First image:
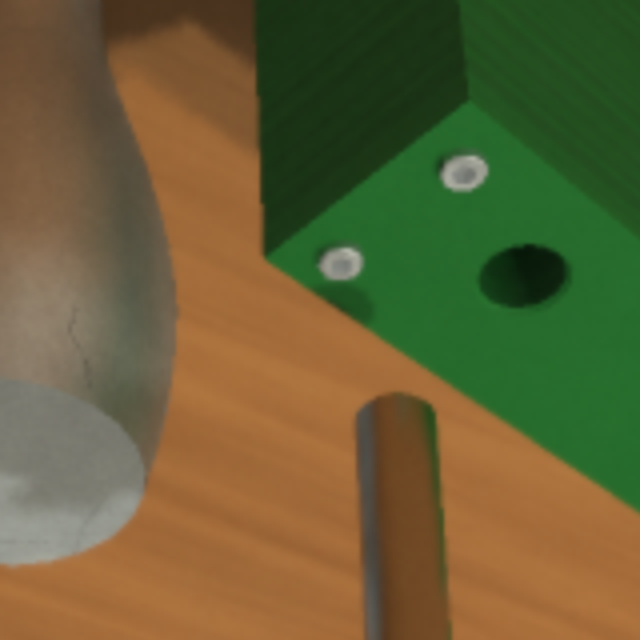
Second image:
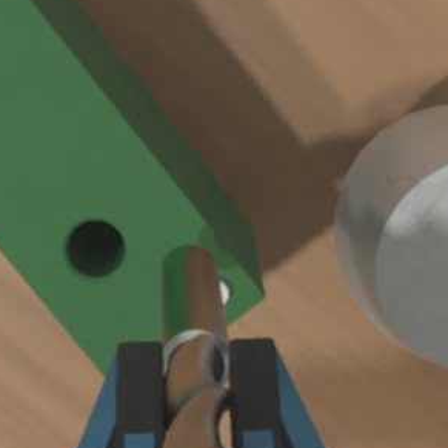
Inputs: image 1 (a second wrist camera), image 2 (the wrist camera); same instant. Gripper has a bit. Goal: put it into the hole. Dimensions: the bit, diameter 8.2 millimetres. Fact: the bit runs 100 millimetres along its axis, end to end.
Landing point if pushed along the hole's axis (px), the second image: (188, 247)
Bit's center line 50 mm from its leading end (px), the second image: (197, 379)
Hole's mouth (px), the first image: (522, 280)
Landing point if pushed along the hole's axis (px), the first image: (386, 299)
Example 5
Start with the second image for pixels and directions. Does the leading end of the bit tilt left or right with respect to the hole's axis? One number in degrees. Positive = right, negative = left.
-0.7
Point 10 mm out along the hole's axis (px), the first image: (531, 356)
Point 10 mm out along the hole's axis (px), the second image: (92, 265)
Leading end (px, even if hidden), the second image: (189, 271)
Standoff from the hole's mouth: 15 mm
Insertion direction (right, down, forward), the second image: [0.08, -0.30, 0.95]
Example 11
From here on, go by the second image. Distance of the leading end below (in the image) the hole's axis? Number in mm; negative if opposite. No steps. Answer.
-1
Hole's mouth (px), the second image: (95, 249)
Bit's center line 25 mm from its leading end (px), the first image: (407, 624)
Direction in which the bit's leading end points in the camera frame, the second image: [0.06, -0.30, 0.95]
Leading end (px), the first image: (394, 414)
